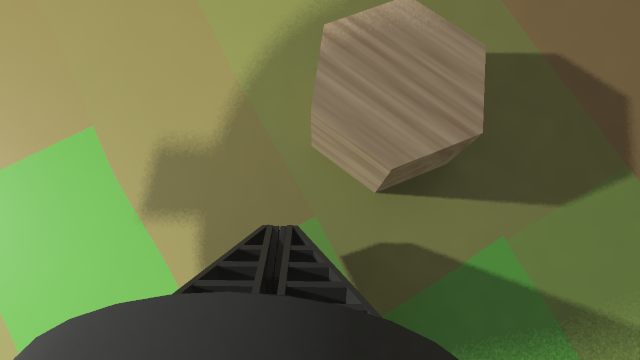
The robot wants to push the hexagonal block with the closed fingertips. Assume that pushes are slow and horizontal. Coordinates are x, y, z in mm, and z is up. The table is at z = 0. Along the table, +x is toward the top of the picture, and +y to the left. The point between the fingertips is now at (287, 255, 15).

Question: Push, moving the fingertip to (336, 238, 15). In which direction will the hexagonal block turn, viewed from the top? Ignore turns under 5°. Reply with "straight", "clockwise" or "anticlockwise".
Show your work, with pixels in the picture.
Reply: The push goes from (280, 236) to (339, 79).
In the picture, it goes mostly up.
The center of mass is at (390, 100).
The push's line passes left of the center of mass.
Pushing up, left of the center of mass, turns it clockwise.
Answer: clockwise
